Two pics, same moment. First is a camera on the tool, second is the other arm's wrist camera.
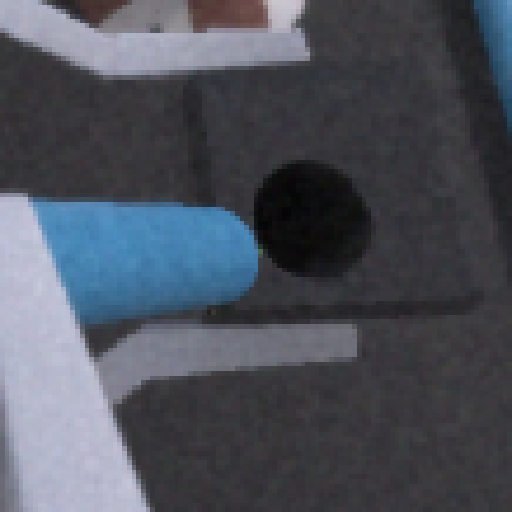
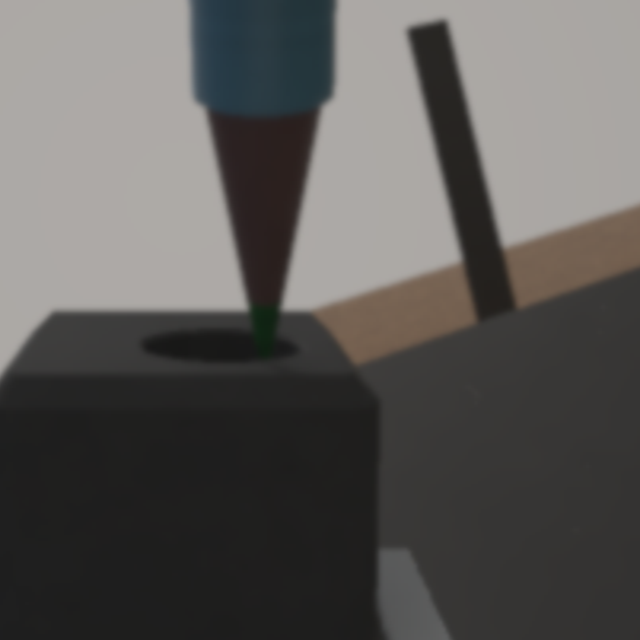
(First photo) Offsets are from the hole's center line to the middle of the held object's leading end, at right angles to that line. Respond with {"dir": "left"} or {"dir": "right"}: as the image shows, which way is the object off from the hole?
{"dir": "left"}
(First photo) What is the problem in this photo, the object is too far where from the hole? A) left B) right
A
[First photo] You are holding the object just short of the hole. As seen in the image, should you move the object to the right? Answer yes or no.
Yes
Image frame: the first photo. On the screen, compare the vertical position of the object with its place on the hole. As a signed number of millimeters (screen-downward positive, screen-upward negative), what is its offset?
+3.7 mm
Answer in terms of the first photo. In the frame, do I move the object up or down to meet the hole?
up
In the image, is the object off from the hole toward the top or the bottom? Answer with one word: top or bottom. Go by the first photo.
bottom
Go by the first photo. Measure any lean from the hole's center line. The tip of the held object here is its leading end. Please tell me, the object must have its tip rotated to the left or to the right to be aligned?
To the left.
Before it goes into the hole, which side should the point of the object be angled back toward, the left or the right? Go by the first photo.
It should be angled back toward the left.
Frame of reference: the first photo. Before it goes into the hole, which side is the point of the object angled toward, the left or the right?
It's angled toward the right.
